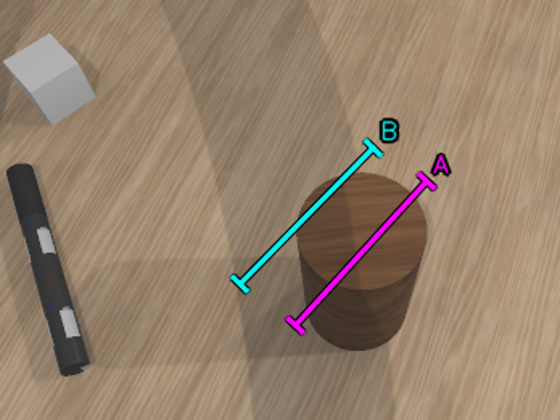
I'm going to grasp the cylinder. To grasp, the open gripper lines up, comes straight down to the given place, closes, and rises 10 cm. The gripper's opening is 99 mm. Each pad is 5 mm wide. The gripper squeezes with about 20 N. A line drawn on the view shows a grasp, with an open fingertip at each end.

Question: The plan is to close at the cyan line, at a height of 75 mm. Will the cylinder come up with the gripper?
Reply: No.
